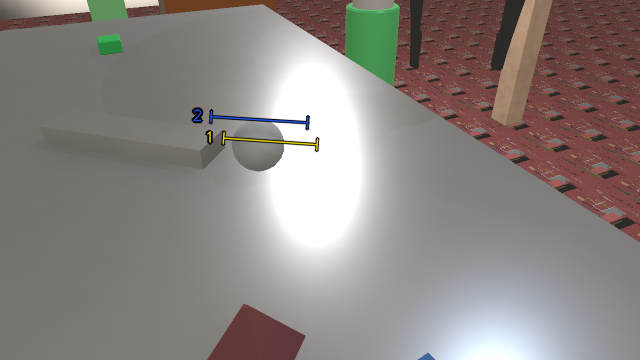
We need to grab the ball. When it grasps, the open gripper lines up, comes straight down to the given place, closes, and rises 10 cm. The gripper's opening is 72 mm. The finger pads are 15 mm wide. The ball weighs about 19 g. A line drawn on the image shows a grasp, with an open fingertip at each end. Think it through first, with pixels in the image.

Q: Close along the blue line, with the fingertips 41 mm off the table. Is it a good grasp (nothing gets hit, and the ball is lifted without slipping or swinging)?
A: Open fingertips: [211, 116] and [307, 122]
Way in: clear.
Between the pads: nothing. They close 2 mm short of it.
Answer: No.
